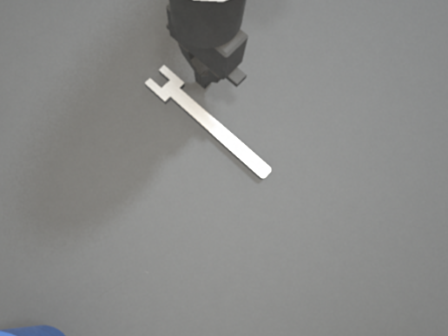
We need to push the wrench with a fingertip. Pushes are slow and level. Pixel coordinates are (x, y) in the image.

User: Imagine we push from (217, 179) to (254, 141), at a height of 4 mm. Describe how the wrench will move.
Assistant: It slides, and turns counterclockwise by about 20° (seen from above).
